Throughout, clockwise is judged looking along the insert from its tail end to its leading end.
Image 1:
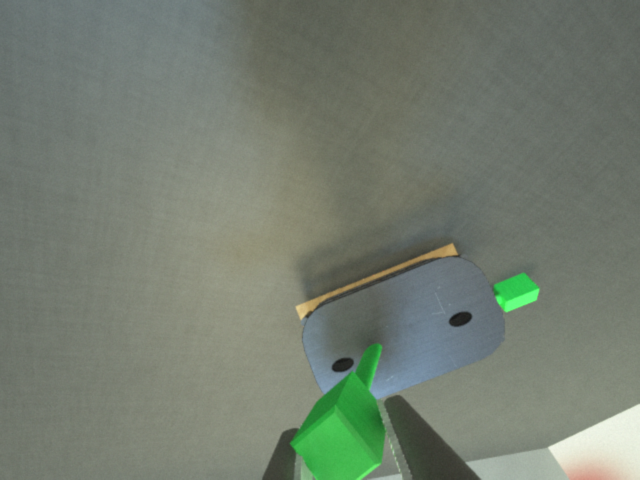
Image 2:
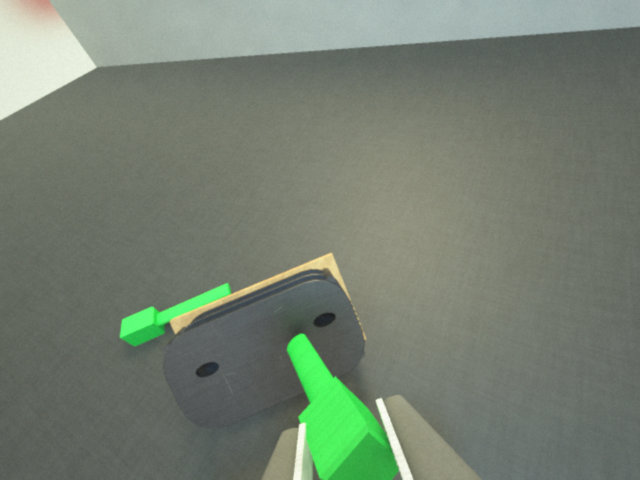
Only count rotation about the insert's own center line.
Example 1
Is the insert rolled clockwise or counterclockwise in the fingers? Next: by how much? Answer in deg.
Counterclockwise, 25 degrees
